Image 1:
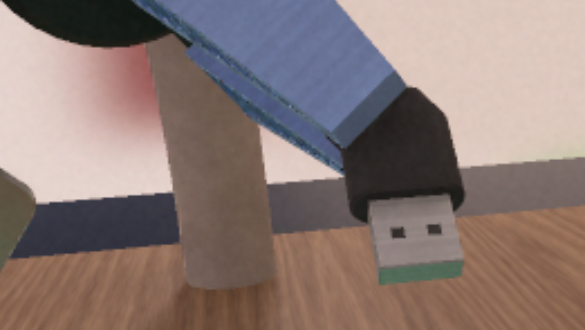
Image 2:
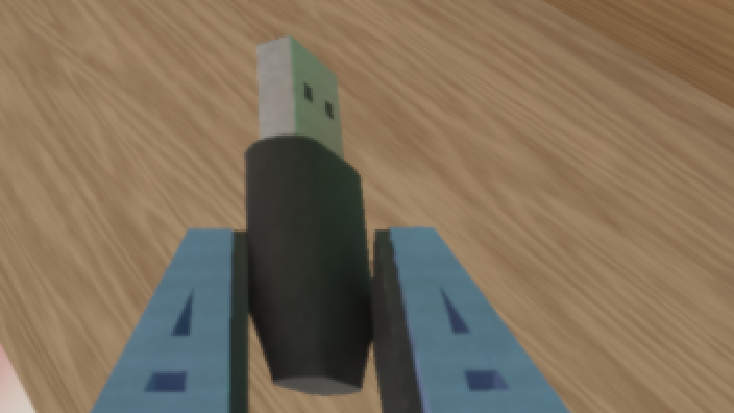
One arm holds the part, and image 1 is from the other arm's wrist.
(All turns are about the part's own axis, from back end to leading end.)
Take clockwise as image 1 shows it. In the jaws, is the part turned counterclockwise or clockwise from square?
clockwise
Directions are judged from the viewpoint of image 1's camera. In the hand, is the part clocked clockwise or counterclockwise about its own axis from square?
clockwise
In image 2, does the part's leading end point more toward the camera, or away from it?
away
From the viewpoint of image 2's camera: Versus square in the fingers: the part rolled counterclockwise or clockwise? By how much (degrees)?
counterclockwise, 29 deg
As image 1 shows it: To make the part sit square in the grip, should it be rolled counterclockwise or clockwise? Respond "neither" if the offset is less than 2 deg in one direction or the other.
counterclockwise
